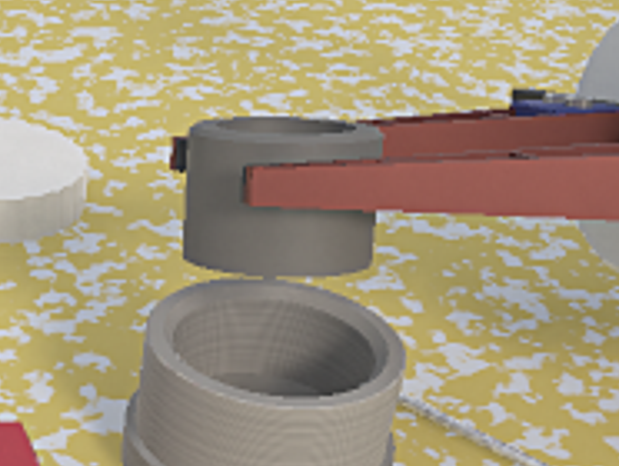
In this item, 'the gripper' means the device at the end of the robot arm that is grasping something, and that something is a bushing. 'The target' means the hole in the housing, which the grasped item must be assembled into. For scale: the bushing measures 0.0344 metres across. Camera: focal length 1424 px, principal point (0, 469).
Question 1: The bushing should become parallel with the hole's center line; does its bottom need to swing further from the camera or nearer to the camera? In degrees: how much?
14.8° further
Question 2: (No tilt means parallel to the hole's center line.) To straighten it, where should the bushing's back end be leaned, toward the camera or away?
It should be leaned toward the camera.
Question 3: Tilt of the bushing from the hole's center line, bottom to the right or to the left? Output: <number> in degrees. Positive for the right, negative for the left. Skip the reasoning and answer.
+5.8
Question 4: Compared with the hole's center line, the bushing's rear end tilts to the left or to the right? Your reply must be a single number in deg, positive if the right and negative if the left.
-5.8
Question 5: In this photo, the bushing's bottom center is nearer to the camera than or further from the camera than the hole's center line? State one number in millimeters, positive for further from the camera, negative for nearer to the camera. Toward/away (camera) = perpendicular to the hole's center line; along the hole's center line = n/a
+2
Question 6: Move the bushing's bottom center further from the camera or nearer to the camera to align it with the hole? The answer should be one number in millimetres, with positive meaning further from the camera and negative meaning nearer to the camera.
-2
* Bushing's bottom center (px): (275, 258)
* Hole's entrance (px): (275, 337)
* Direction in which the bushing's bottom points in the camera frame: [0.00, 0.94, 0.34]
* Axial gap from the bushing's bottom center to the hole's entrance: 15 mm
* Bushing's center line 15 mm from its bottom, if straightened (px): (288, 182)
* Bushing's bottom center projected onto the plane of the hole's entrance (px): (263, 331)
